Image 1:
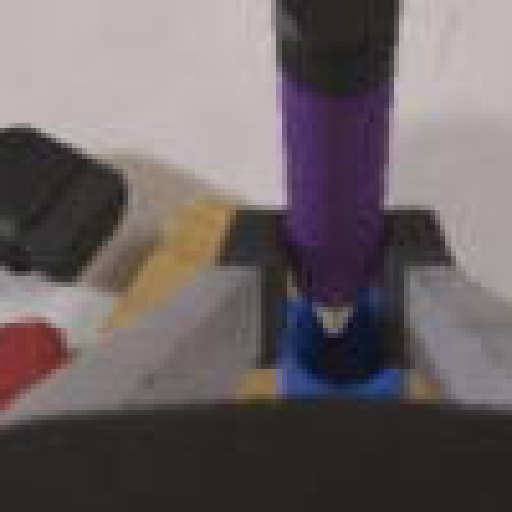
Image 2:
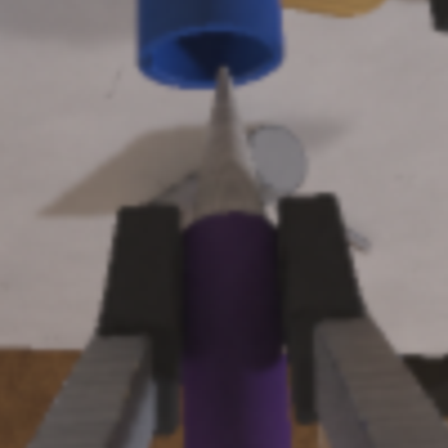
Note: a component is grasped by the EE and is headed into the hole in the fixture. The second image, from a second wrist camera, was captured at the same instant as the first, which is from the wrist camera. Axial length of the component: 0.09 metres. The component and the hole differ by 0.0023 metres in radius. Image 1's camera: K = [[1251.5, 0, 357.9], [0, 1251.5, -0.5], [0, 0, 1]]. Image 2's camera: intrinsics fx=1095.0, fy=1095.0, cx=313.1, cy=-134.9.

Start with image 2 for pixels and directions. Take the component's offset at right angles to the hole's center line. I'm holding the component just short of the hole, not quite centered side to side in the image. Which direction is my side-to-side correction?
Leftward.
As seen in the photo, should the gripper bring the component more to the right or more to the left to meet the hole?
It should bring it more to the left.
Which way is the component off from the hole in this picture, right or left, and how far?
Right, 1.7 mm
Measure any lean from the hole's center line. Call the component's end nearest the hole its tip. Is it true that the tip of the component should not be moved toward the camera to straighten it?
No
